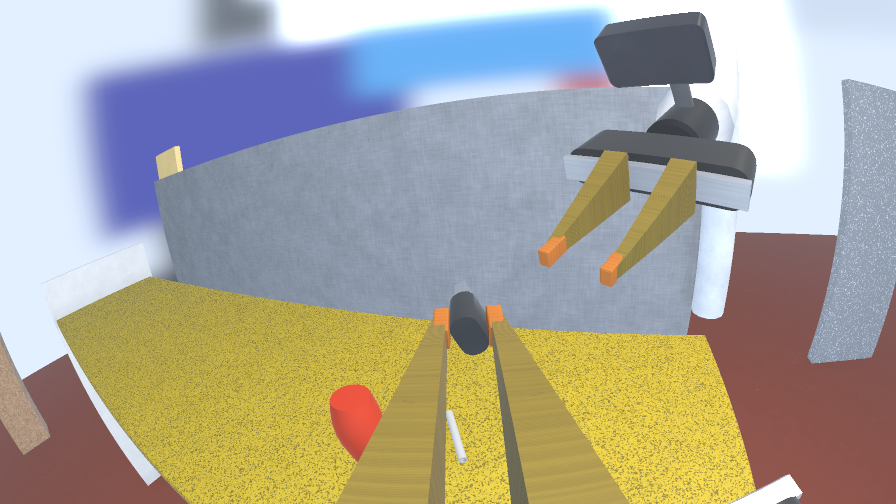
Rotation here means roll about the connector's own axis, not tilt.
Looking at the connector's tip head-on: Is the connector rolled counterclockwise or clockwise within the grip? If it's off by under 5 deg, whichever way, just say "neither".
clockwise
